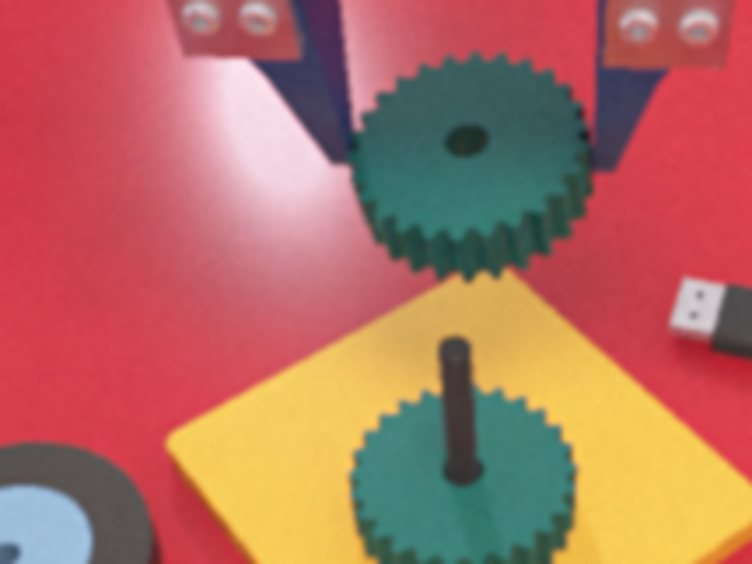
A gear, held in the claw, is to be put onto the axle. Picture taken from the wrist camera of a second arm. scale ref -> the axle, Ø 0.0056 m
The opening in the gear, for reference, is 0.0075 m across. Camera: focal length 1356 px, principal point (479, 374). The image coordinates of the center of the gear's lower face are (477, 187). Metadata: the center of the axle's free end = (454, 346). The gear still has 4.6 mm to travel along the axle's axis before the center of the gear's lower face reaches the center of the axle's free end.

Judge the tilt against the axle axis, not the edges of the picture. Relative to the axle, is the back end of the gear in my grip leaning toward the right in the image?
No
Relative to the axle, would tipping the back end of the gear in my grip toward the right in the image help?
Yes
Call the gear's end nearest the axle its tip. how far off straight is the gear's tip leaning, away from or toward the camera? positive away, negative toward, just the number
+9.2°
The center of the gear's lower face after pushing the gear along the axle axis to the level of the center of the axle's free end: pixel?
(478, 207)
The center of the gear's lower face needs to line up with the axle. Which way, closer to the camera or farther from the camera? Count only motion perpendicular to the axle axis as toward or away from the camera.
closer
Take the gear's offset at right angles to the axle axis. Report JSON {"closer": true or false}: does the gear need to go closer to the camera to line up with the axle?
{"closer": true}
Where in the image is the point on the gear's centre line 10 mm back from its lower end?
(468, 148)
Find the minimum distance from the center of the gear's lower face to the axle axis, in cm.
3.33 cm
